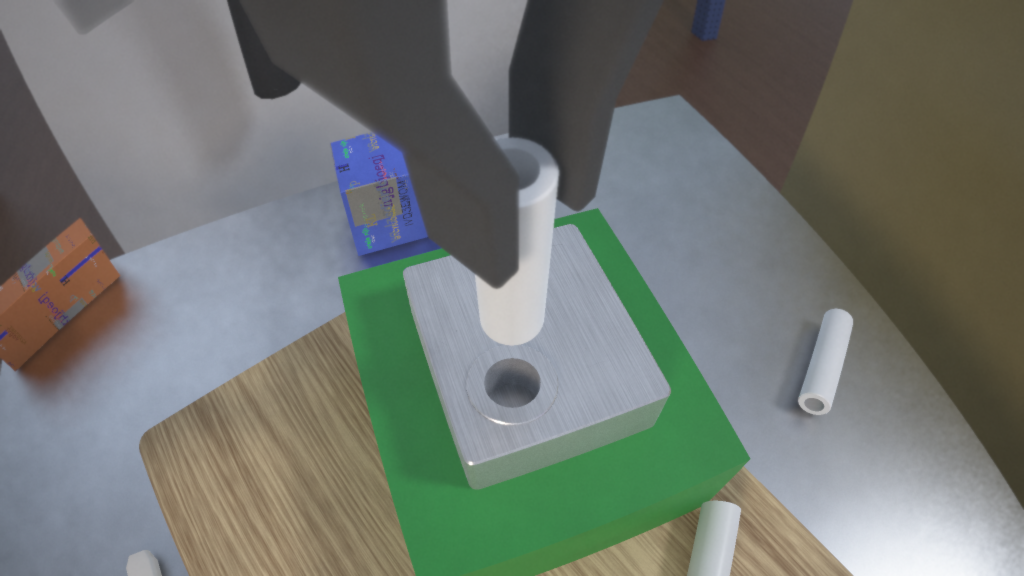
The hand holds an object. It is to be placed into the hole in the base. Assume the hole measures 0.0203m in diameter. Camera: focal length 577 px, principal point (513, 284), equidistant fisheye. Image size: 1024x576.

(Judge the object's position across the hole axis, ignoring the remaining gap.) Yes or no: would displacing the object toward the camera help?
Yes
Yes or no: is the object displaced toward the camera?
No
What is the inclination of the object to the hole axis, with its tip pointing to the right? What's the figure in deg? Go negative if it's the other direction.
0
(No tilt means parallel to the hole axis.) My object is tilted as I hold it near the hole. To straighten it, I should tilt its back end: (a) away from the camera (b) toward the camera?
a
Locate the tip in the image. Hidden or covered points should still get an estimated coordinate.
(512, 315)
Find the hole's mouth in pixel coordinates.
(512, 382)
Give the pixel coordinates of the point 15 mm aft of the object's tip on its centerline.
(511, 292)
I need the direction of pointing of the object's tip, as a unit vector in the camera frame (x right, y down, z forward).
[0.00, 0.50, 0.86]
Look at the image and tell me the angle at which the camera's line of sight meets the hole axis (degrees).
28
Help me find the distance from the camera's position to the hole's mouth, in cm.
20.7 cm
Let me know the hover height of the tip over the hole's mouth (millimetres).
36.0
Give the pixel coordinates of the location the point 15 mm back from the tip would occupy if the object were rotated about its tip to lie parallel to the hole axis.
(512, 286)
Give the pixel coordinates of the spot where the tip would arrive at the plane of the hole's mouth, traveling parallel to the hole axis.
(511, 373)
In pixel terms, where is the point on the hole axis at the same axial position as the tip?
(513, 326)
